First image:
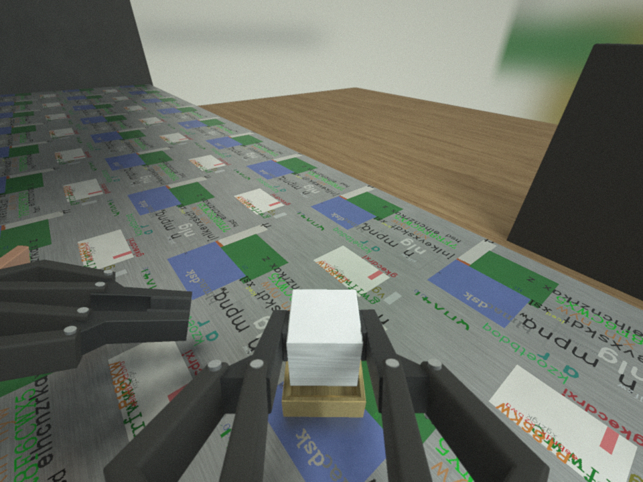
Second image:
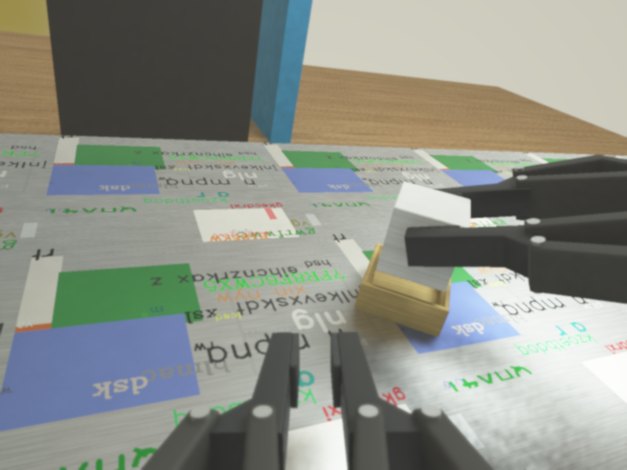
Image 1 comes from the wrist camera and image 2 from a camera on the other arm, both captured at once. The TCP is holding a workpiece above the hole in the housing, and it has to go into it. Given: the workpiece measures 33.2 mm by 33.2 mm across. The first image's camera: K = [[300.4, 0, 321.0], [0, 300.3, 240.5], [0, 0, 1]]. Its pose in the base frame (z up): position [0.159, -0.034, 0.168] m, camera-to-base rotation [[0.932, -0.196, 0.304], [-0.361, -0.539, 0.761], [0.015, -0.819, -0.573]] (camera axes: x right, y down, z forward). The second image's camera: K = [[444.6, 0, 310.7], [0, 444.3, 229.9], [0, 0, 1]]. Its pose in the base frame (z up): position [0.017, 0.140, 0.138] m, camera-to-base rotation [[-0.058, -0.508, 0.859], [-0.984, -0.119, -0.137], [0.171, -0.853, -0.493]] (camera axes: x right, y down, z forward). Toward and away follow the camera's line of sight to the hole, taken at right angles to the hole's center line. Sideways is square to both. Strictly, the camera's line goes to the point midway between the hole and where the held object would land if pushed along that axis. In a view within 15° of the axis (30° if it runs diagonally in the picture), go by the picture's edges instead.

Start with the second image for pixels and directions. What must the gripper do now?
It's lined up and straight, so guide it straight in.
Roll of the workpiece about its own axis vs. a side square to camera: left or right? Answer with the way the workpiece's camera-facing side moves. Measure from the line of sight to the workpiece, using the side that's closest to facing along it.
right
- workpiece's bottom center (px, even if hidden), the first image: (323, 356)
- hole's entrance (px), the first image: (323, 363)
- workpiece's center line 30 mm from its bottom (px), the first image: (324, 319)
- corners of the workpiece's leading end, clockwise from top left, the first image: (295, 332), (350, 332), (355, 385), (291, 385)
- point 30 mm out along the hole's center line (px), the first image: (324, 328)
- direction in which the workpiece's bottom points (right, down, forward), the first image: [-0.01, 0.82, 0.57]
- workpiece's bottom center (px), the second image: (413, 263)
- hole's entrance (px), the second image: (409, 273)
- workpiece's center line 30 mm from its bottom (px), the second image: (431, 211)
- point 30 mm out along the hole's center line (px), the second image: (427, 222)
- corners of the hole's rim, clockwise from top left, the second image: (382, 248), (444, 267), (441, 303), (371, 280)
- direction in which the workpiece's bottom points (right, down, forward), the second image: [-0.16, 0.85, 0.50]
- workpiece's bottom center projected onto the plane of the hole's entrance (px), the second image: (410, 273)
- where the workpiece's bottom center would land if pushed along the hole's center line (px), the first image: (323, 363)
